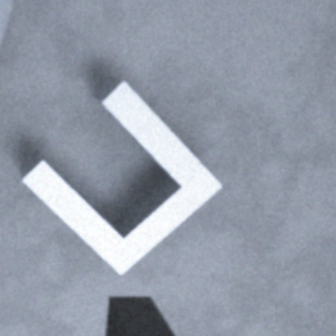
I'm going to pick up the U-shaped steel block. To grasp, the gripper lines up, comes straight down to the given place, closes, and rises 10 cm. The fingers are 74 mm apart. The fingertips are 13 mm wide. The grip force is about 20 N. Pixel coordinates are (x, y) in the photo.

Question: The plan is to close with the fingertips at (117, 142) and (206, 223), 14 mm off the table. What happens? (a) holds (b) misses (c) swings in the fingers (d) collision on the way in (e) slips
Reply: a
